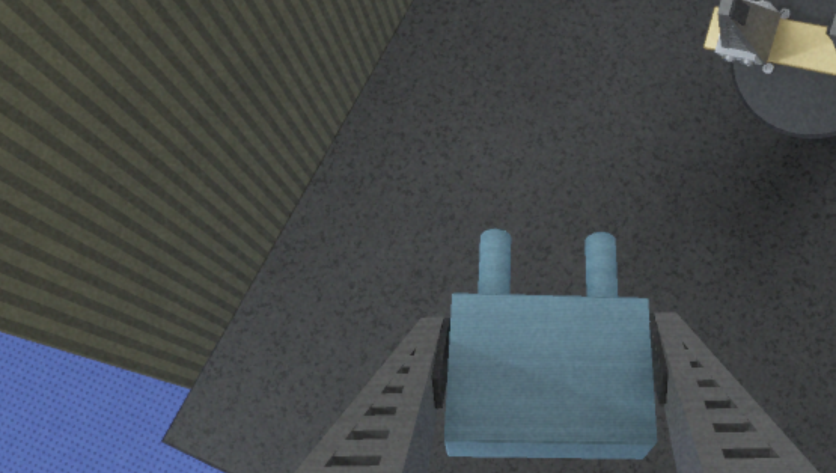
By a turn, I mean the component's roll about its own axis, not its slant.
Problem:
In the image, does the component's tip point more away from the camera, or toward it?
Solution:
away

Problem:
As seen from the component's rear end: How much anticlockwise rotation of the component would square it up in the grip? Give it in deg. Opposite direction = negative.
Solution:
+5
